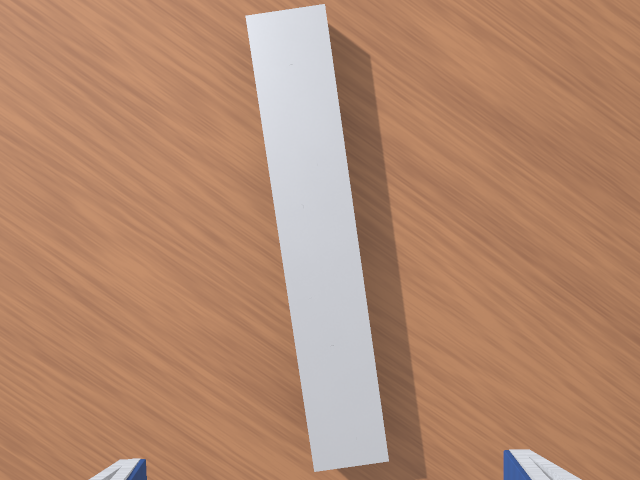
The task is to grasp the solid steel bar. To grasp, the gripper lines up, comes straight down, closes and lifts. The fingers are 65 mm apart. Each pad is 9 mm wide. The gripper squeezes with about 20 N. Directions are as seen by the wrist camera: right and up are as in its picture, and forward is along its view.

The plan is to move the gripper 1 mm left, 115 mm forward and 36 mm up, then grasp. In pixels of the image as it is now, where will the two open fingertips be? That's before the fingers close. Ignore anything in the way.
[239, 261] and [400, 257]

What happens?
It's held firmly, and lifts cleanly.

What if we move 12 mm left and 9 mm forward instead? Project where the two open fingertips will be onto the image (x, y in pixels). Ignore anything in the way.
[101, 458] and [426, 450]

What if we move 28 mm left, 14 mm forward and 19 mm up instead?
[38, 359] and [347, 352]

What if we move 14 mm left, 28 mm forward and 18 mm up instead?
[128, 351] and [403, 344]
